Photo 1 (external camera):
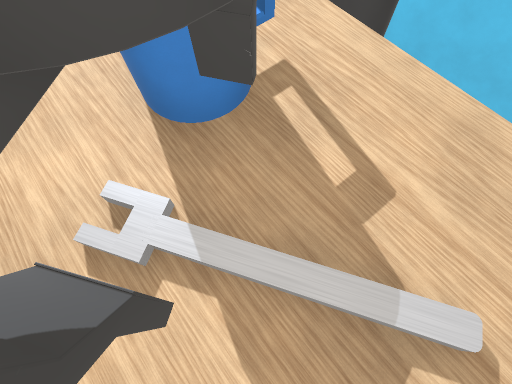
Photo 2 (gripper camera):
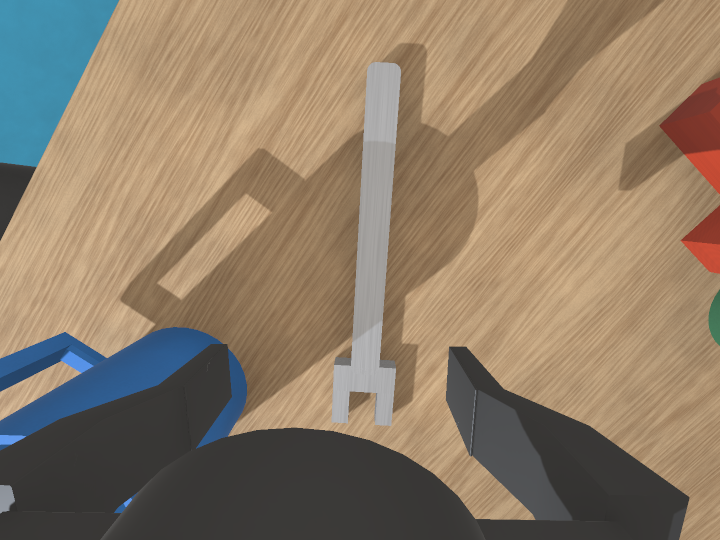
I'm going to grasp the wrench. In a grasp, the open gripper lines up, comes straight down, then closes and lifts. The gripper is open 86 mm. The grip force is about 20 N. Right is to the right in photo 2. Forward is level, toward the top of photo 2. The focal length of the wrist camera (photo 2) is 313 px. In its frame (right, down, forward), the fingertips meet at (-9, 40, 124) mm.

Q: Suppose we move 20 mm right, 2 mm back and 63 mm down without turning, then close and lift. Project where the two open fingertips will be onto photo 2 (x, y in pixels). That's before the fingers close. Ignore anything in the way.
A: (309, 319) and (453, 320)

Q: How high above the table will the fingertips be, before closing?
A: 6 mm

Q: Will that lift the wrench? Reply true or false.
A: true

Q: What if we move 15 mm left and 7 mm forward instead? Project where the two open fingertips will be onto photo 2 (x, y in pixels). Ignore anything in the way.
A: (191, 354) and (410, 357)

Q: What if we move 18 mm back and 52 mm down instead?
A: (270, 353) and (421, 354)
